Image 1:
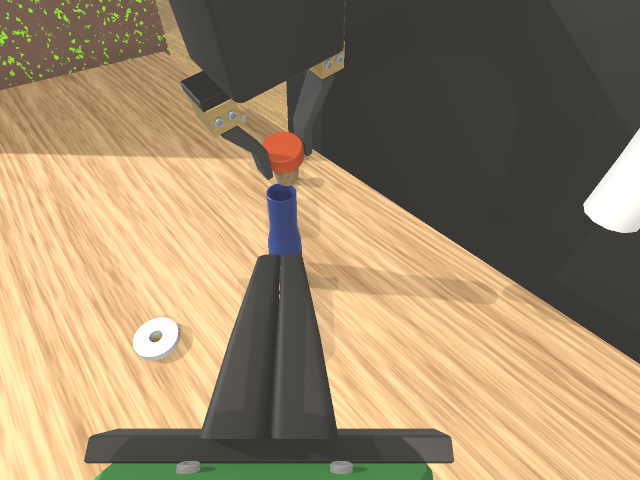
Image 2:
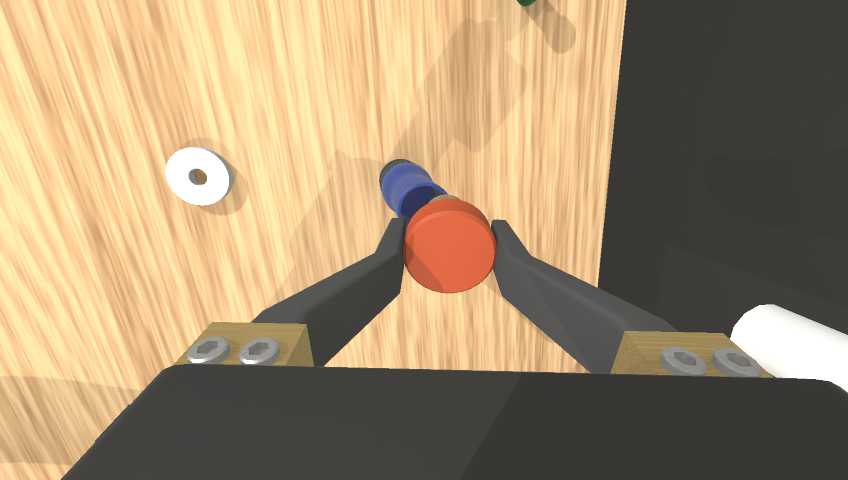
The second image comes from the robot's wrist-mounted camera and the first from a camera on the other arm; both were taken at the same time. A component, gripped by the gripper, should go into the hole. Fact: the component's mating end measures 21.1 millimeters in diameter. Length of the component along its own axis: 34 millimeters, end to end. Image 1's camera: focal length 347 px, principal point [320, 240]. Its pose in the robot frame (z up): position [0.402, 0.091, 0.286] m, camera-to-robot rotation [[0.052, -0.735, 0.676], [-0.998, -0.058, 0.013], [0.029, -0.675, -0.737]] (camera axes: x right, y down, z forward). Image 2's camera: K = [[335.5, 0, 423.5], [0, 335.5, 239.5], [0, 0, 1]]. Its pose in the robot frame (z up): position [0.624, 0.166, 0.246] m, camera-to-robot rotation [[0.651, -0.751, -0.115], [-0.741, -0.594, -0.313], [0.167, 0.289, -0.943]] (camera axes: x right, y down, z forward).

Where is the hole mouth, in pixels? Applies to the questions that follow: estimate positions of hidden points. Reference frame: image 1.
[281, 192]
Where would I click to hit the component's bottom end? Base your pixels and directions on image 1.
[287, 177]
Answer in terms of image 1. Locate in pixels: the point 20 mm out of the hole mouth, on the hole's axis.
[280, 171]
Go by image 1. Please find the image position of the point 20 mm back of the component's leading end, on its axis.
[284, 159]
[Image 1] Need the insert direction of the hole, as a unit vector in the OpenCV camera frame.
[-0.03, 0.68, 0.74]
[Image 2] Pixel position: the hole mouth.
[425, 210]
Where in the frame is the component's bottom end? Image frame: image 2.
[445, 215]
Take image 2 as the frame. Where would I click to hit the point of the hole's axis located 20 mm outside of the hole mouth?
[434, 221]
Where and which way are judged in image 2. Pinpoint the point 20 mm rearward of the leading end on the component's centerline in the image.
[447, 236]
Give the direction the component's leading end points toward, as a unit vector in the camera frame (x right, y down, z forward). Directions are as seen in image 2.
[0.02, -0.43, 0.90]
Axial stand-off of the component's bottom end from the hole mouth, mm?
11.8 mm
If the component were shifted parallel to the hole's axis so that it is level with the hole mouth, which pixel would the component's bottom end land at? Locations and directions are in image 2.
[439, 209]
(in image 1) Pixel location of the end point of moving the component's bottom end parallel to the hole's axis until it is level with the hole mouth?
[287, 189]
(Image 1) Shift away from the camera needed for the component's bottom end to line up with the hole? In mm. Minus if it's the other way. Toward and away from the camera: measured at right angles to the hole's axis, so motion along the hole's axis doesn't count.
-3.5
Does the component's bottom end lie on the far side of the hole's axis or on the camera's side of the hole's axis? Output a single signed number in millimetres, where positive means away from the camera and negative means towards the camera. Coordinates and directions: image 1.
3.5
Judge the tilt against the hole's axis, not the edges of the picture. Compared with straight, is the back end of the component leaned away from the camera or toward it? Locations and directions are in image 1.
Toward the camera
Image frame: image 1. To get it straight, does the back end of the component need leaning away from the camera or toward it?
Away from the camera
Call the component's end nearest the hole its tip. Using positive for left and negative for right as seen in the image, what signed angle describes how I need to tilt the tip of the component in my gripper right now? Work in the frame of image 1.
5°
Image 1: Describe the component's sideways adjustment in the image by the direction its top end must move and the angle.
Right, 5°
